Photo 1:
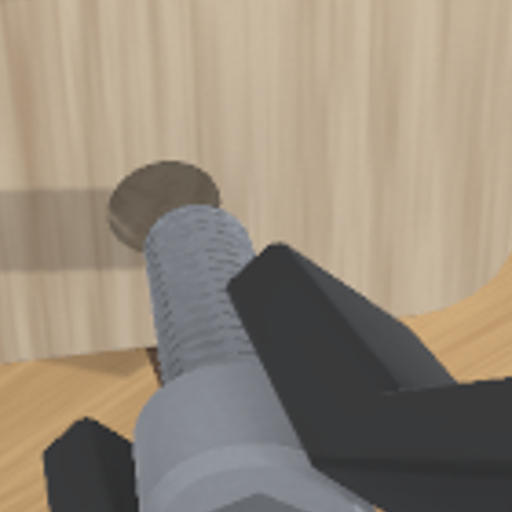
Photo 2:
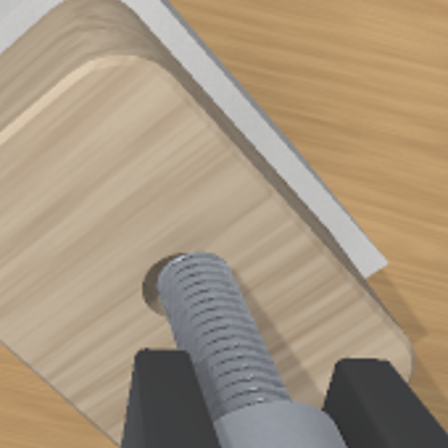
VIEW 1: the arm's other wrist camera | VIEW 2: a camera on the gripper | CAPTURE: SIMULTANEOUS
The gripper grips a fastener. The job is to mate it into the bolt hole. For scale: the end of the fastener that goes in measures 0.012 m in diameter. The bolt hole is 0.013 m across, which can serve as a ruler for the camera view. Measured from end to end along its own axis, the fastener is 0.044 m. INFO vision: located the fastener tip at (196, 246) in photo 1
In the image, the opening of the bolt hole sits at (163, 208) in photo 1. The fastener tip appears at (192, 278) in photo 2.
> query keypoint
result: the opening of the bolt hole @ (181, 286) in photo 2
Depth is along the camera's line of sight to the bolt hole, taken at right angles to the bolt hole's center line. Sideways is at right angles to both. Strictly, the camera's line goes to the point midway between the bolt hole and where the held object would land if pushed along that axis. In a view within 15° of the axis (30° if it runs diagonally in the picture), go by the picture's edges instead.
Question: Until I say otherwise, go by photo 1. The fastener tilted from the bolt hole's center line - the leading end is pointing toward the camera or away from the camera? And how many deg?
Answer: Away, 5.0°
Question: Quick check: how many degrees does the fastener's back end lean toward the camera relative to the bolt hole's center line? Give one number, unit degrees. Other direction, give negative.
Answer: 5.0
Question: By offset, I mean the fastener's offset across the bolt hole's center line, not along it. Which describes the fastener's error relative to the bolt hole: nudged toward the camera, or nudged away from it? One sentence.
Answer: It's nudged away from the camera.
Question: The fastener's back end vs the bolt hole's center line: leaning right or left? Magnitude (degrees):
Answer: Left, 7.0°
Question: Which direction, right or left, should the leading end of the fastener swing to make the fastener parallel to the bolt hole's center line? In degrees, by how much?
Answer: Left, 7.0°
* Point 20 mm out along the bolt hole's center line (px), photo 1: (211, 315)
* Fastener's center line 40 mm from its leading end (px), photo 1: (251, 503)
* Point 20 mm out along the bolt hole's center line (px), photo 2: (211, 364)
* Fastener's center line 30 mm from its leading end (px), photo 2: (255, 432)
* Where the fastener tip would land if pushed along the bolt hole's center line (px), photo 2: (187, 265)
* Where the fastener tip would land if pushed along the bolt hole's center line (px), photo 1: (188, 227)
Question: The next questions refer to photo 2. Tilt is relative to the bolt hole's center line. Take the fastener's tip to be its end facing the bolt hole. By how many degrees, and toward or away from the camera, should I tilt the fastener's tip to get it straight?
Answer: 8.6 degrees, away from the camera.
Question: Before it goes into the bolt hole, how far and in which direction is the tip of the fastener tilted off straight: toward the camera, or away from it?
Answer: 8.6° toward the camera
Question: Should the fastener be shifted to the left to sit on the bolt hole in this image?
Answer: Yes
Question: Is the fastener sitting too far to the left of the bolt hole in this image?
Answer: No
